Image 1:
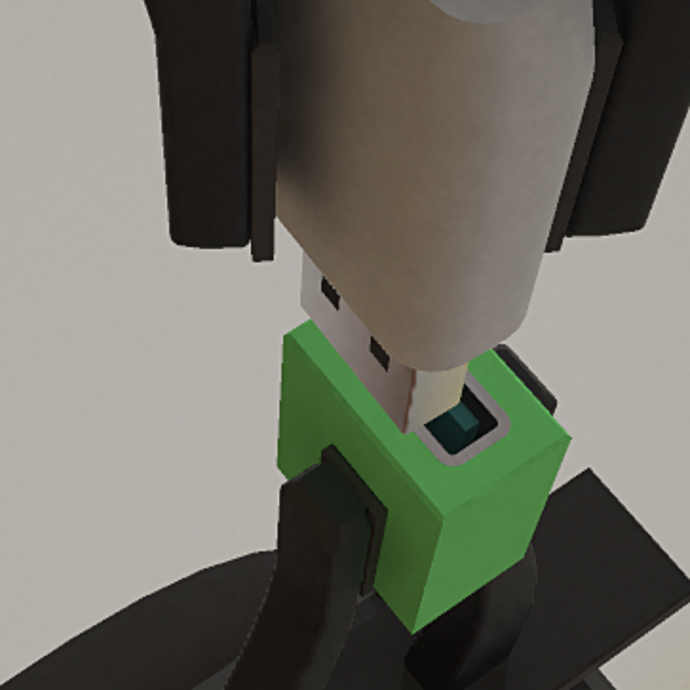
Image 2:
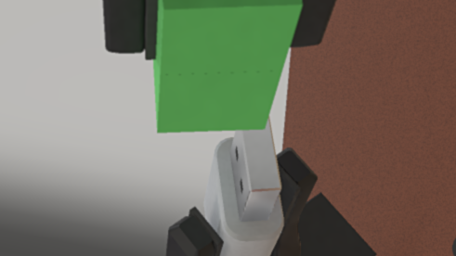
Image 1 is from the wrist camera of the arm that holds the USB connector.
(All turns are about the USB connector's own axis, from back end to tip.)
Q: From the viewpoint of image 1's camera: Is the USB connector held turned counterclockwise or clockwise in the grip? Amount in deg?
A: 31.3° counterclockwise

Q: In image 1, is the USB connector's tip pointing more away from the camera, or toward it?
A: away
